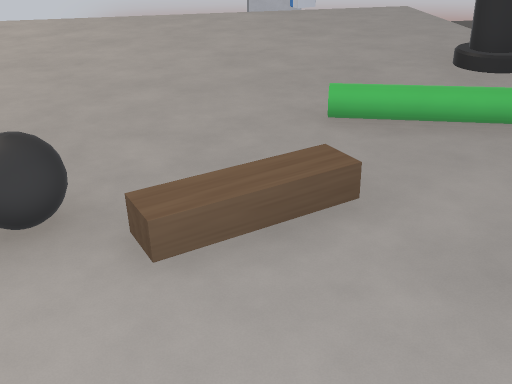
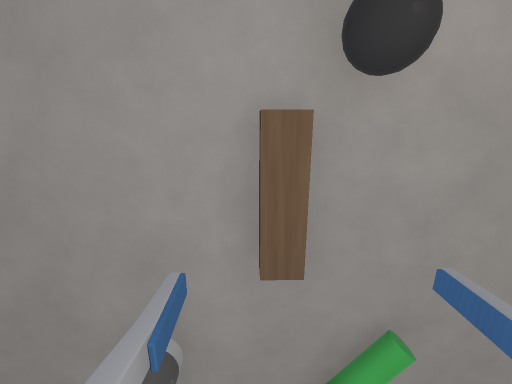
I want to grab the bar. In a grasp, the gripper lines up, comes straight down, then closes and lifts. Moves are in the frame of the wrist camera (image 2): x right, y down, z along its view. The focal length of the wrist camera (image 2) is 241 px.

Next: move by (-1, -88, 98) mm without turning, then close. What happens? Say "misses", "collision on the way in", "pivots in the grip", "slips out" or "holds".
holds

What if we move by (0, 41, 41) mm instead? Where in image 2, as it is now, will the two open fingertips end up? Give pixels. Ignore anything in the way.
(208, 330) and (379, 326)
